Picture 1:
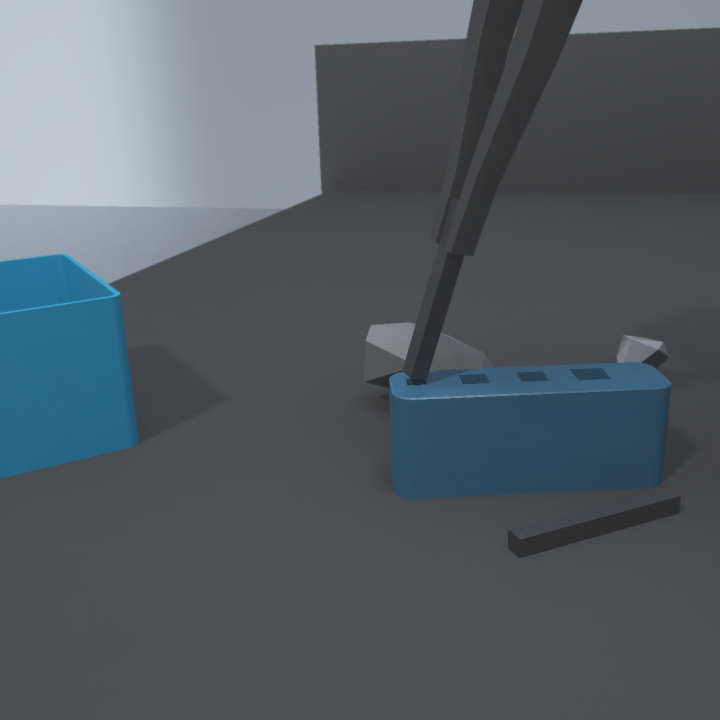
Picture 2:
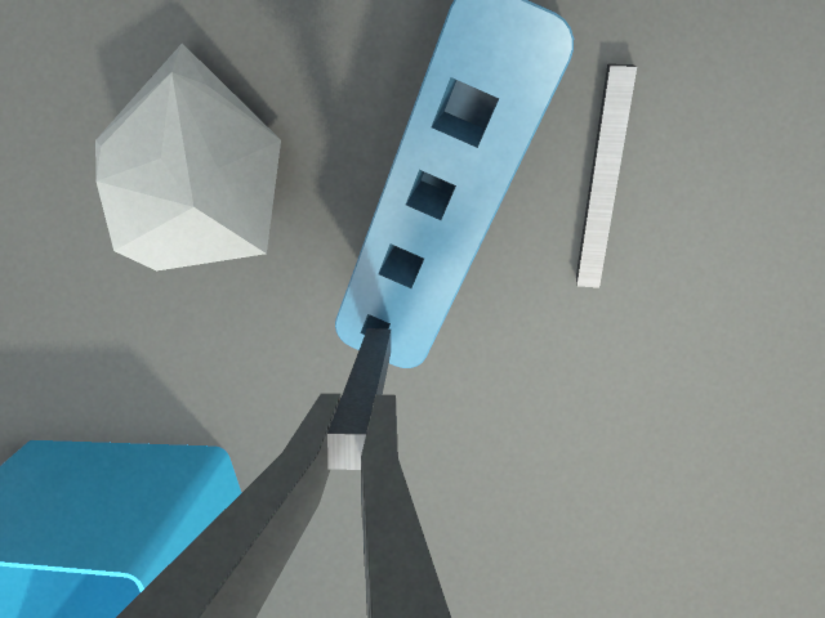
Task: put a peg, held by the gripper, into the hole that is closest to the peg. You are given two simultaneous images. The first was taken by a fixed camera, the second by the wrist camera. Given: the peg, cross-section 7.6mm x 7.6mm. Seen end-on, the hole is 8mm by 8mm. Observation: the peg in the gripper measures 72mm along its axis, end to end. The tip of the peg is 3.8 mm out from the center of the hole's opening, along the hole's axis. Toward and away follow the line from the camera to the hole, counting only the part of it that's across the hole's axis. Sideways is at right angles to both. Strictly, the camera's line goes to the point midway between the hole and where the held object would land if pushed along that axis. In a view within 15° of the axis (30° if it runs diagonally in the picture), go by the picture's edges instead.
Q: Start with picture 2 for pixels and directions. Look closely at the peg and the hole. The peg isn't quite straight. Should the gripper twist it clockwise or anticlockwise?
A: clockwise
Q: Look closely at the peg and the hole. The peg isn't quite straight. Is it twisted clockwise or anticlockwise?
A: anticlockwise
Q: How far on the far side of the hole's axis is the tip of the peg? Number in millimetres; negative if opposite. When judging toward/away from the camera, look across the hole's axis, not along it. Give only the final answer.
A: 1
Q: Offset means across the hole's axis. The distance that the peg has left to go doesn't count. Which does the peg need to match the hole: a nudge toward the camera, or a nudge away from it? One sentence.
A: It needs a nudge toward the camera.
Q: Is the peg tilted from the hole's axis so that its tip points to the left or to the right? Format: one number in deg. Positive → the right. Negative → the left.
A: -3
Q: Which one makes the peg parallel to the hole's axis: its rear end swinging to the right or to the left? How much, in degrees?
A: Left, 3°
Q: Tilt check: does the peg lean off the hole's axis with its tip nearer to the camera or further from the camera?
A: Further
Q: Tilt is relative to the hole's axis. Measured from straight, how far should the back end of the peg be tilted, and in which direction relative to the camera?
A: 16°, away from the camera
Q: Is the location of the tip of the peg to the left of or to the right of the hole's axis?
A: Right
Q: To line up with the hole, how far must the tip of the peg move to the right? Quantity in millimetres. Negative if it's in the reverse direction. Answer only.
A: -3
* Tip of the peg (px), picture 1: (414, 375)
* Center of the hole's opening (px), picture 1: (416, 381)
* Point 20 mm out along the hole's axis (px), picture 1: (415, 334)
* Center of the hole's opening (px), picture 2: (375, 328)
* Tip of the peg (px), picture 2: (379, 340)
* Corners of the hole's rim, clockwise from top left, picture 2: (367, 313), (390, 323), (382, 342), (360, 333)
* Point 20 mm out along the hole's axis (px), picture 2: (358, 362)
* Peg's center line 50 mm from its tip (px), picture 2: (360, 405)
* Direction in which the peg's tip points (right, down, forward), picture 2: [0.03, -0.25, 0.97]
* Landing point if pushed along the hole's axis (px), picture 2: (381, 334)
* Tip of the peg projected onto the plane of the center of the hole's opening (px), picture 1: (414, 383)
